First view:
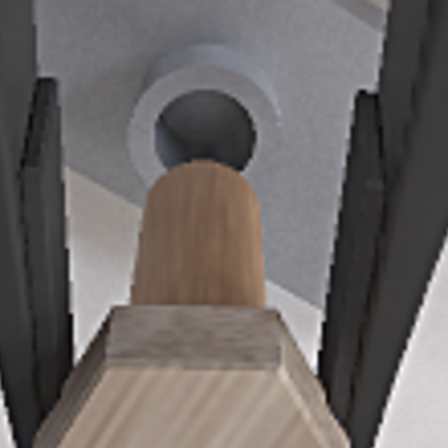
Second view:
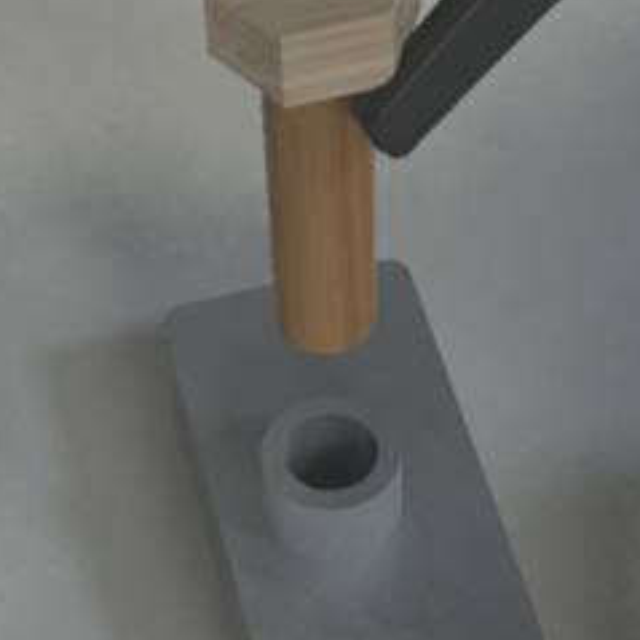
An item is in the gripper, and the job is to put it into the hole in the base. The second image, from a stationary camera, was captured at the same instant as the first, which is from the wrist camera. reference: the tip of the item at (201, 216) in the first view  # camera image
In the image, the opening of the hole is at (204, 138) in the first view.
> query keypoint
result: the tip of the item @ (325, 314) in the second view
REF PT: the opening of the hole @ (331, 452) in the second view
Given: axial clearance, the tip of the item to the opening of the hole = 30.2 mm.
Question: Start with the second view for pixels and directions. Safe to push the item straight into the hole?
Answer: Yes. It's lined up and straight, so guide it straight in.

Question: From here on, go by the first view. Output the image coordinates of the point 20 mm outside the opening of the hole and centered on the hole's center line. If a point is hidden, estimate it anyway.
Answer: (202, 187)

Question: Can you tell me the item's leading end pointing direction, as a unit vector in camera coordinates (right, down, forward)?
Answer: [-0.02, -0.54, 0.84]

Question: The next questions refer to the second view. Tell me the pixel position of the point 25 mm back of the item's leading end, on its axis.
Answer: (320, 182)

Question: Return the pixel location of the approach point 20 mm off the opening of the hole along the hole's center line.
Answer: (327, 363)

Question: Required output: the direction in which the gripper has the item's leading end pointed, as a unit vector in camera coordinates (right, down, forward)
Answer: [0.07, 0.53, 0.85]

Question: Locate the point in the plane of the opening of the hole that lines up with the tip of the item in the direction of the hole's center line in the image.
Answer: (331, 452)

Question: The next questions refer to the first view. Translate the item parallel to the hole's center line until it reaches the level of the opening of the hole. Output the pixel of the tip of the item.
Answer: (205, 138)
